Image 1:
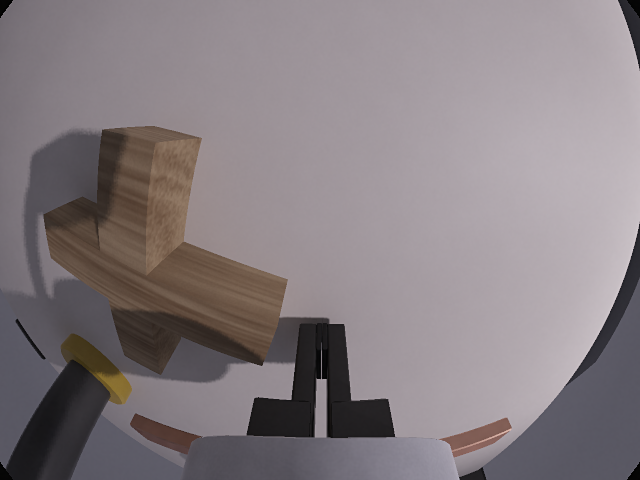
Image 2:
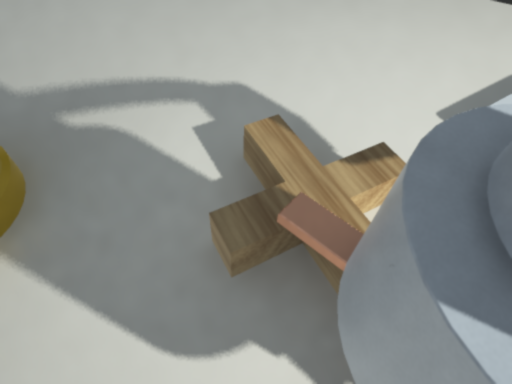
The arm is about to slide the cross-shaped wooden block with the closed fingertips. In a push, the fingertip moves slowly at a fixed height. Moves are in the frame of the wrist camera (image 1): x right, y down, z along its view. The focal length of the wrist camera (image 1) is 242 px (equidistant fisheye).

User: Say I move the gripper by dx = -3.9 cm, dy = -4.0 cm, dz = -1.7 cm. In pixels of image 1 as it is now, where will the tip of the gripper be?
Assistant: [221, 256]

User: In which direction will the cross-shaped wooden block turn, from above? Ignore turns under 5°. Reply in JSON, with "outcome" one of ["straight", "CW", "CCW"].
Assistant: {"outcome": "CCW"}
